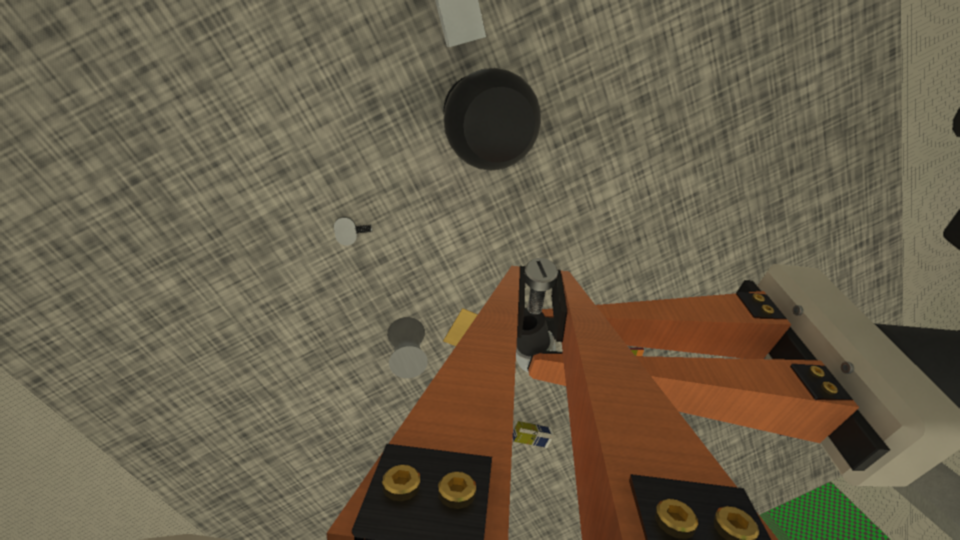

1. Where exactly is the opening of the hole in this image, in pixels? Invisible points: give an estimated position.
(527,320)

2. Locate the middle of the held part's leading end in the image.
(534,308)

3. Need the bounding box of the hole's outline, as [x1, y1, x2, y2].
[517, 313, 537, 328]

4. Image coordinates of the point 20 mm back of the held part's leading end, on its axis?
(540,276)

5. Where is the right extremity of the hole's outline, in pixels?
(536,318)

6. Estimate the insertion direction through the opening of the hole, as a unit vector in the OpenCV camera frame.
[0.24, 0.71, 0.67]

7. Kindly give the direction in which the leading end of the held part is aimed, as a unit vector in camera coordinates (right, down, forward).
[-0.01, 0.64, 0.77]

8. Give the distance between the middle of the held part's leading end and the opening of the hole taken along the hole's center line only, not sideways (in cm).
0.36 cm

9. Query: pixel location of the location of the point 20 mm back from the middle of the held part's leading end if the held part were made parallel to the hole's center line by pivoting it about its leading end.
(525,272)

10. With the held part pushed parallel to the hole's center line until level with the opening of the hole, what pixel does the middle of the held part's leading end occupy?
(536,314)

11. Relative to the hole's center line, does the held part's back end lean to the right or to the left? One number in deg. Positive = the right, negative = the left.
14

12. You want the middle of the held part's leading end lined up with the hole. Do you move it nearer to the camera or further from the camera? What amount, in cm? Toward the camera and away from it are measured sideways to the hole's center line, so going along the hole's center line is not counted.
Nearer, 0.21 cm

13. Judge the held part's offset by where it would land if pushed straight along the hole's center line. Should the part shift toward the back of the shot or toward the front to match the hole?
Toward the front

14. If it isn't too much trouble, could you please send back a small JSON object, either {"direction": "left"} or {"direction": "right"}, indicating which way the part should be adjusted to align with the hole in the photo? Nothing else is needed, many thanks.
{"direction": "left"}

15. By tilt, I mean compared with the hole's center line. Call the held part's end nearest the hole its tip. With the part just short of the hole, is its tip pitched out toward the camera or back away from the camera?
Back away from the camera
